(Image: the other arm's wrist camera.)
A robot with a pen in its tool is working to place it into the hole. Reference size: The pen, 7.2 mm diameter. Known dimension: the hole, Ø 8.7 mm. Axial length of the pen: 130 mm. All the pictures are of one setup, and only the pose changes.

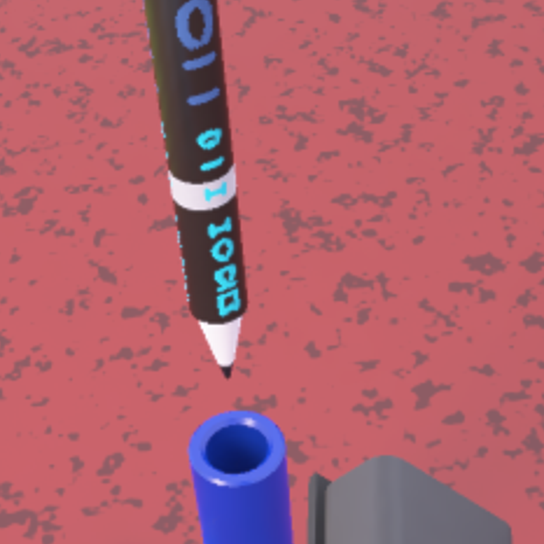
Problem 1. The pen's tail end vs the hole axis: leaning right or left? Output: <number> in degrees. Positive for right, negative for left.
0.0

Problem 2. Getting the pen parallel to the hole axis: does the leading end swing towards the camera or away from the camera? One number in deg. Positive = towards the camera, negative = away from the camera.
0.0

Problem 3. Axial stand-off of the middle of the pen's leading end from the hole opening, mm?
13.9 mm

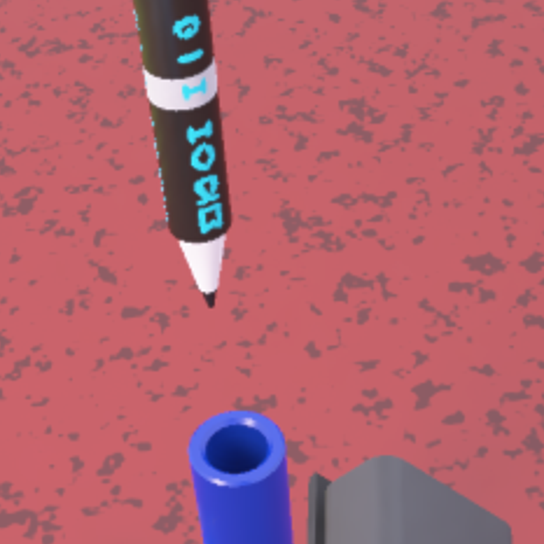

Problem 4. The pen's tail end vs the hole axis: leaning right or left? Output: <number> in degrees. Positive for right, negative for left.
0.0

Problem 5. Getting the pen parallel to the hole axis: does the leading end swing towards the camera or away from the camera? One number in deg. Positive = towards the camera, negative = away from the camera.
0.0

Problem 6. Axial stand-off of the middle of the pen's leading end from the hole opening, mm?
28.5 mm
